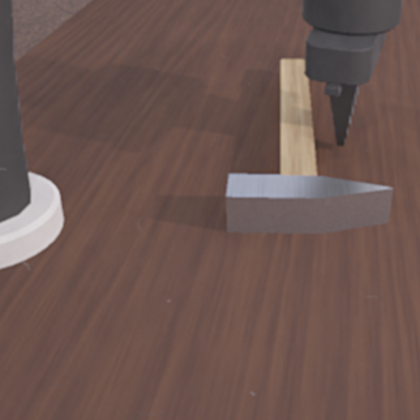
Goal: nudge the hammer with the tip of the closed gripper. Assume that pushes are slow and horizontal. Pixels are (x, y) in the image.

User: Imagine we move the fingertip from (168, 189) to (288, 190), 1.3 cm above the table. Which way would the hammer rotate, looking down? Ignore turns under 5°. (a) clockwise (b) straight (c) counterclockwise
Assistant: b
